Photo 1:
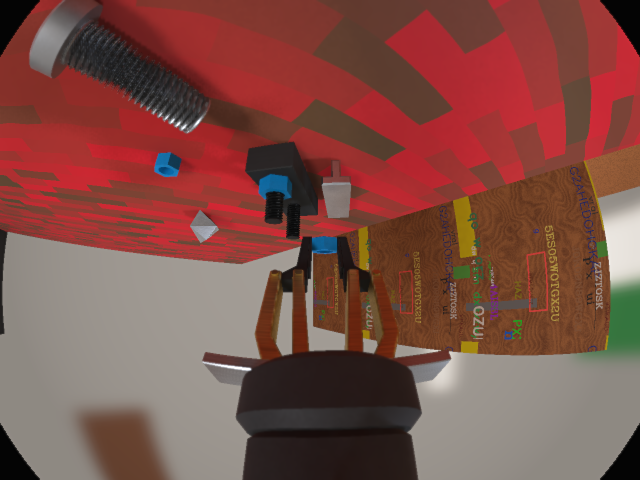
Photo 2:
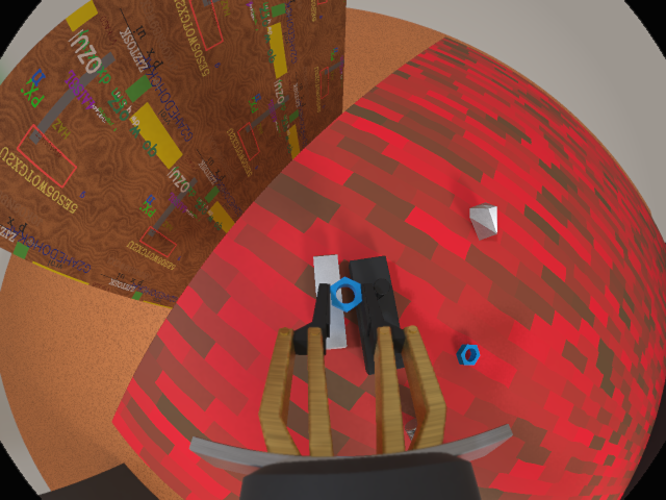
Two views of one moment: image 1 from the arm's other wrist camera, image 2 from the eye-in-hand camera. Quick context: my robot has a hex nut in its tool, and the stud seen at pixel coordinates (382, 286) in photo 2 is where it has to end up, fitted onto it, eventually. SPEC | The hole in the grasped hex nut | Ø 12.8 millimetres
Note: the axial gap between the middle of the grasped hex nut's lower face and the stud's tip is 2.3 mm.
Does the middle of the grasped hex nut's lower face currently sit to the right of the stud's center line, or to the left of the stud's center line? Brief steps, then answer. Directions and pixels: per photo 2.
Leading end at (345, 296), stud at (382, 286)
Gap along the axis ≈ 2.3 mm
Pushed straight on, it lands at (345, 296)
Its miss has a component of 37.5 px left
Scale that way ≈ 1.44 px/mm
Offset = 37.5 / 1.44 = 26.0 mm
Final answer: left
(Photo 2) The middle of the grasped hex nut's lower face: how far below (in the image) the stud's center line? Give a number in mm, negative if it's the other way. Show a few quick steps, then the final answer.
Leading end at (345, 296), stud at (382, 286)
Gap along the axis ≈ 2.3 mm
Pushed straight on, it lands at (345, 296)
Its miss has a component of 9.7 px toward the bottom of the picture
Scale that way ≈ 1.43 px/mm
Offset = 9.7 / 1.43 = 6.8 mm
Final answer: +6.8
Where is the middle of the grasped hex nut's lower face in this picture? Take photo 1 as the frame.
(324, 239)
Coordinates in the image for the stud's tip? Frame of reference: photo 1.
(292, 238)
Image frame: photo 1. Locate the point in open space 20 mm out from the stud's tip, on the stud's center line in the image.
(292, 262)
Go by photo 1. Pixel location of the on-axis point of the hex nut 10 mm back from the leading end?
(324, 251)
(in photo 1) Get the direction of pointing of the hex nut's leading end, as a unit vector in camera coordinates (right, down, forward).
[0.00, -0.98, 0.21]
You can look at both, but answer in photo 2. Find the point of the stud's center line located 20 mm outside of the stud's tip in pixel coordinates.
(388, 280)
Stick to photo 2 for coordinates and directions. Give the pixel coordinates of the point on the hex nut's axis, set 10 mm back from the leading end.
(346, 293)
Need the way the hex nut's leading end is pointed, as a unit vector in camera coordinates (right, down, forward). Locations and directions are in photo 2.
[0.00, 0.34, 0.94]
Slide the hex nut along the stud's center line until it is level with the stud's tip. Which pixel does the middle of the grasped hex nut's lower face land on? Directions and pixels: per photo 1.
(324, 236)
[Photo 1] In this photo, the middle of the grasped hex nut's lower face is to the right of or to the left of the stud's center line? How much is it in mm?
25.6 mm right
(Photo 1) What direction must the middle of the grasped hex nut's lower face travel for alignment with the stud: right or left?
left
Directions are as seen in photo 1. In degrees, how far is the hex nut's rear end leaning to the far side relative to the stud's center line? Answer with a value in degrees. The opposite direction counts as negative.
0
